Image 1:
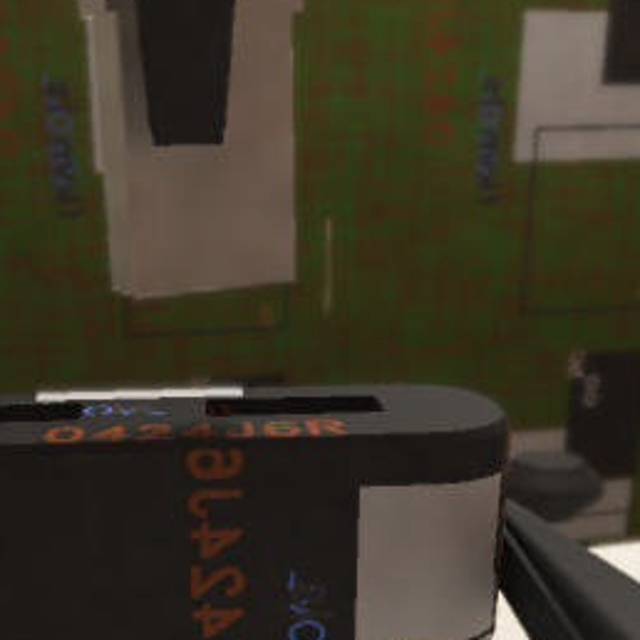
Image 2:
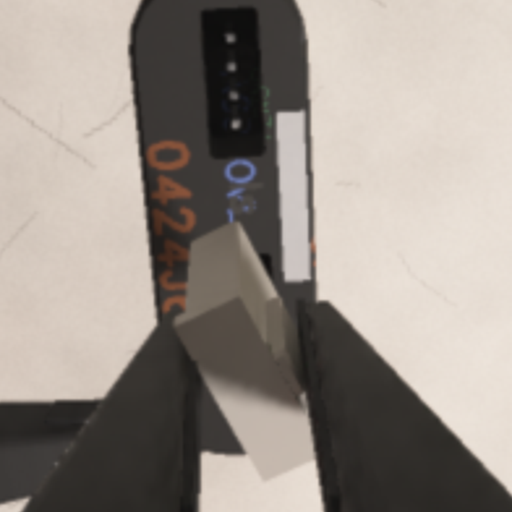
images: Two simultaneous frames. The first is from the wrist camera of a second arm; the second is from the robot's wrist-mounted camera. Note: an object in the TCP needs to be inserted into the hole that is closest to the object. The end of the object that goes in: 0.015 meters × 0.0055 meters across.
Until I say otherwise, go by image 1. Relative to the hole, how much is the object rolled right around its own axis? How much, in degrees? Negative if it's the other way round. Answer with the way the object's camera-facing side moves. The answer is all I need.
23.2
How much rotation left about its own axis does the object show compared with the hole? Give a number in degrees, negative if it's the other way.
-23.2
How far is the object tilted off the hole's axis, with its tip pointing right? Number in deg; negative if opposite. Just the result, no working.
1.3
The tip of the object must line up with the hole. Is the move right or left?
right
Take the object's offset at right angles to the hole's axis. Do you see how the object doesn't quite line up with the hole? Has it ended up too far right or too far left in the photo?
It's ended up too far left.
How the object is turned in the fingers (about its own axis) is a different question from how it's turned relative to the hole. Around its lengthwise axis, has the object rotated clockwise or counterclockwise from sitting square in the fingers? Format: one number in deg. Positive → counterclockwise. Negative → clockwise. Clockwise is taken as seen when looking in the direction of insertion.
23.2
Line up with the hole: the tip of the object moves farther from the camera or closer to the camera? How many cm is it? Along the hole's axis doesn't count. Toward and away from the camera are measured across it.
farther, 0.05 cm
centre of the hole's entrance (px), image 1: [293, 405]
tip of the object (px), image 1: [204, 286]
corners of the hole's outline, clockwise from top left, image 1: [204, 399], [374, 395], [387, 411], [206, 416]
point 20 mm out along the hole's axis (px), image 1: [295, 168]
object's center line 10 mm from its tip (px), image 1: [199, 162]
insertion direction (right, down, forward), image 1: [0.02, 0.94, 0.35]
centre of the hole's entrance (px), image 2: [248, 318]
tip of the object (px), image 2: [246, 292]
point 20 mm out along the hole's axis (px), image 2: [253, 401]
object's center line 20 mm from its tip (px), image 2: [251, 377]
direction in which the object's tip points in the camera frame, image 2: [-0.04, -0.40, 0.91]
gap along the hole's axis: 1.06 cm
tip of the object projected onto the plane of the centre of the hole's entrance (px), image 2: [244, 255]
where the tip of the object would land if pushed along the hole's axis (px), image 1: [207, 407]
